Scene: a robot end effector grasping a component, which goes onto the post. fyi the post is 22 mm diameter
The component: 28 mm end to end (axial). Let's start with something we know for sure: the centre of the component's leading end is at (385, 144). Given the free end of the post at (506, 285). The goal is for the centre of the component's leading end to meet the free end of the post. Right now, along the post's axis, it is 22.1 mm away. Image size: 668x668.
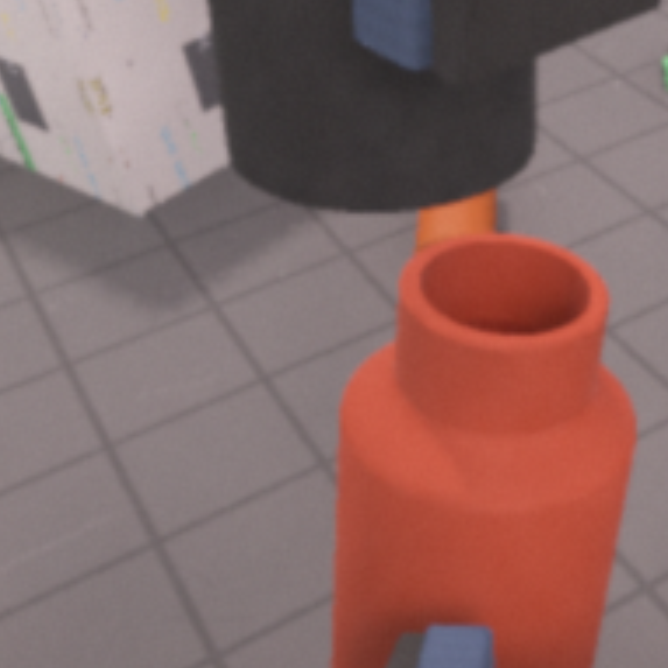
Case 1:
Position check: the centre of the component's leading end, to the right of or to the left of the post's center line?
left
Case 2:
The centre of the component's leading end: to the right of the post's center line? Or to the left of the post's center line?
left
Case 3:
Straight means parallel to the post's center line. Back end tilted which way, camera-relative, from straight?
Away from the camera.
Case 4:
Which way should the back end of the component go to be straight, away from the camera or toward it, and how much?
Toward the camera, 2 degrees.
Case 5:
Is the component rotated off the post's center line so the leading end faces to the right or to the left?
right
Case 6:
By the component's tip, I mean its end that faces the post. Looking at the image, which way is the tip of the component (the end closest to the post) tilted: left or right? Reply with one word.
right
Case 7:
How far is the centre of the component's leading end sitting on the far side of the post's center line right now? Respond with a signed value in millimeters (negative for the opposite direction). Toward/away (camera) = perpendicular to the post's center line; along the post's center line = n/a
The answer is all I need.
-13.0
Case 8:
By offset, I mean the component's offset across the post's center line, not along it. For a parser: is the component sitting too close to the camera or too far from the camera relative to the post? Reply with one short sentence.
It is too close to the camera.
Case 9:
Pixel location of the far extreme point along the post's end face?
(507, 234)
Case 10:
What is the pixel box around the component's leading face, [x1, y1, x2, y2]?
[228, 85, 535, 215]
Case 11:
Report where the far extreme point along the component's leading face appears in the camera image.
(397, 85)
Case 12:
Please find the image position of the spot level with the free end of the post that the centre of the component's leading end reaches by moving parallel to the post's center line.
(375, 350)
